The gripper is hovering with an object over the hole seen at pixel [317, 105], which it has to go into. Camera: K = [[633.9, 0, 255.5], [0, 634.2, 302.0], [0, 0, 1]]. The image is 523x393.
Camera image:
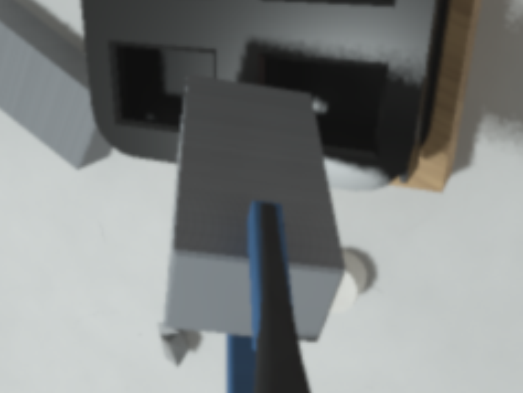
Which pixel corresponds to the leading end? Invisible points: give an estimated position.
(242, 119)
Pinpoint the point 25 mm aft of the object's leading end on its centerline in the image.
(244, 158)
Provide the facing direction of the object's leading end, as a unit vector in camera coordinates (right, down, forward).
[-0.04, -0.71, 0.70]
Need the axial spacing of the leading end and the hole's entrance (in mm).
19
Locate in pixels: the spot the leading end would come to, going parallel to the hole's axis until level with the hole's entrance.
(263, 109)
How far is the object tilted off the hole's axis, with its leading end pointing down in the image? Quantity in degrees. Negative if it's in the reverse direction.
-28
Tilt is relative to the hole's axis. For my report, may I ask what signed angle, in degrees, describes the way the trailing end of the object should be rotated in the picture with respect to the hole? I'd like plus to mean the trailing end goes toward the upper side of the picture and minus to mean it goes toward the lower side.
+28°
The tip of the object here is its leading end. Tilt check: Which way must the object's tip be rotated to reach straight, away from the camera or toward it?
The tip must be rotated 14° toward the camera.
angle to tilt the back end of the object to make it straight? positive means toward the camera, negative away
-14°
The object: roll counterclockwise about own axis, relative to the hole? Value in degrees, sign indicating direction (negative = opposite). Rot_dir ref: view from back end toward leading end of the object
-13
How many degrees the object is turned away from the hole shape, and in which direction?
13° clockwise
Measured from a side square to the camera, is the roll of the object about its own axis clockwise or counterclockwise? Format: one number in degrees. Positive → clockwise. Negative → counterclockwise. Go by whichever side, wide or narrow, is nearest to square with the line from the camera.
+12
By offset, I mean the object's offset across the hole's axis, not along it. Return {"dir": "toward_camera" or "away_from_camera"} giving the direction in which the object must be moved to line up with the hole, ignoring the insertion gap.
{"dir": "toward_camera"}
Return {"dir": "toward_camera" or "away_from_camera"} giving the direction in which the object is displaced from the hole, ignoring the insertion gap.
{"dir": "away_from_camera"}
